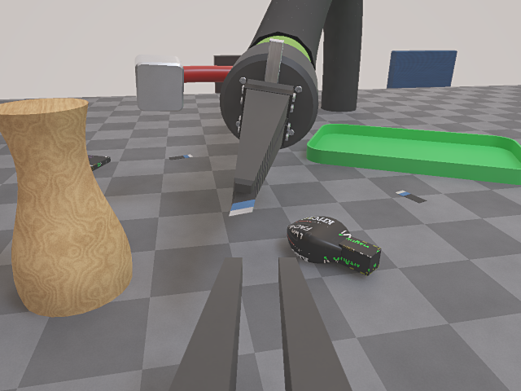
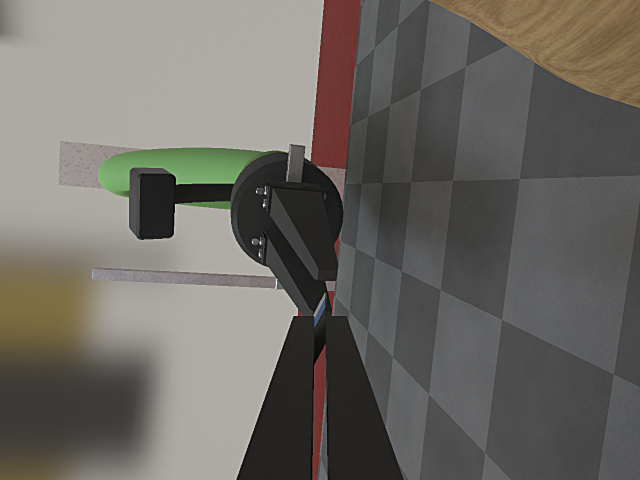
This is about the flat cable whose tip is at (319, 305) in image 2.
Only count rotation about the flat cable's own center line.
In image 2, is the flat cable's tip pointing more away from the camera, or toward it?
away
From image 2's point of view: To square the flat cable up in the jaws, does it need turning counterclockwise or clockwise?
counterclockwise
